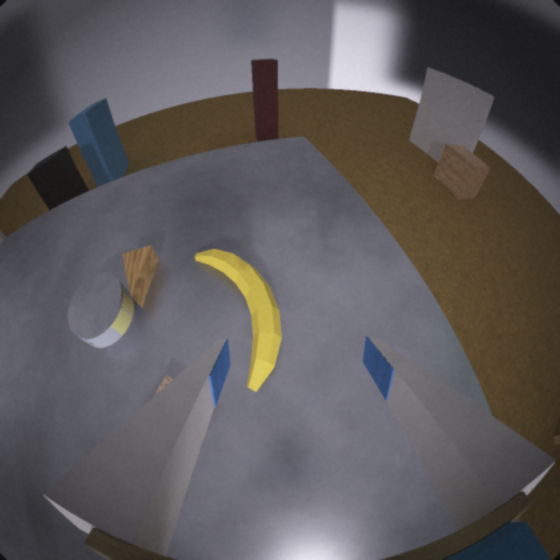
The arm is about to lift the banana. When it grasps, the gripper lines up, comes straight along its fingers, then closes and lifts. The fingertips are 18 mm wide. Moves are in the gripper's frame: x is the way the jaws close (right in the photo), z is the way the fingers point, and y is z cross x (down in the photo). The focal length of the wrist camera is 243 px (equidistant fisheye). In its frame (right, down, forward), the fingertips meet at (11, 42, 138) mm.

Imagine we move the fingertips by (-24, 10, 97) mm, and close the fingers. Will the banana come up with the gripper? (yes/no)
yes

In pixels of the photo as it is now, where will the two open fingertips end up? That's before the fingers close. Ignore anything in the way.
(225, 315) and (308, 314)

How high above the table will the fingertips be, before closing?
16 mm

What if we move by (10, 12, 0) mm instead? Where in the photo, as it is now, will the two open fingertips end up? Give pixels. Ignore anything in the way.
(247, 369) and (376, 364)

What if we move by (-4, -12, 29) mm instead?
(231, 316) and (347, 314)

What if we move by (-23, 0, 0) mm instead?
(192, 350) and (327, 351)

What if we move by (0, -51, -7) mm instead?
(220, 268) and (376, 267)
